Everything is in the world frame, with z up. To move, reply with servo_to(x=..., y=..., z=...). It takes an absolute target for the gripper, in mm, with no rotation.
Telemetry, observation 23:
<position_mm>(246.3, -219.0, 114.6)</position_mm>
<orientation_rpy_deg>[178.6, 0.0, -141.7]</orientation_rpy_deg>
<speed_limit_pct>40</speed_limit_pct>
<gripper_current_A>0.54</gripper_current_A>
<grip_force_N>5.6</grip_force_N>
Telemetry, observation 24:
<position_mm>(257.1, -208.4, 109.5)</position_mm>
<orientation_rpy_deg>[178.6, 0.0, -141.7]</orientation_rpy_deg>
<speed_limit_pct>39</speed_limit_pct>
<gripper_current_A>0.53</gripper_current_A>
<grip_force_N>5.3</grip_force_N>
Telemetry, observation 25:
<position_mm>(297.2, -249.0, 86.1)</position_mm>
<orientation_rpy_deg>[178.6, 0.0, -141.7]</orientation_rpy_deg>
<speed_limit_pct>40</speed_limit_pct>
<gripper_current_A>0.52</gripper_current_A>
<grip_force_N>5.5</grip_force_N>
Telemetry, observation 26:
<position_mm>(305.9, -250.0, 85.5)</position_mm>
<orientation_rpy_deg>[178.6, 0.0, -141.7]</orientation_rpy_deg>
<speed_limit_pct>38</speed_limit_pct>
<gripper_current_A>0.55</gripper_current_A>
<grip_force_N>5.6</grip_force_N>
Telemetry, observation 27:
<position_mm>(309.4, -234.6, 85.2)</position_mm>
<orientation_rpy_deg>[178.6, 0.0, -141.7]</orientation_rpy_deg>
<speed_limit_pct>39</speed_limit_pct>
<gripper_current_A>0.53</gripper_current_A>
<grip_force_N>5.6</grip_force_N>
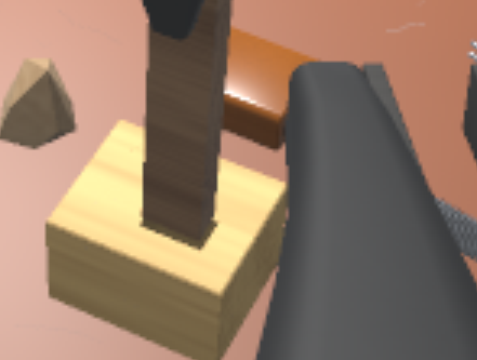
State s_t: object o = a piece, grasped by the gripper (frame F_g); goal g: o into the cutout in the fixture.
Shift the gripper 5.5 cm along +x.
servo_to(x=364.4, y=-234.6, z=85.2)

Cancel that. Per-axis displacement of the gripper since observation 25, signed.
(12.2, 14.4, -0.9)

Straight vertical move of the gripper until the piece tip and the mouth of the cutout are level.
servo_to(x=309.4, y=-234.6, z=83.3)
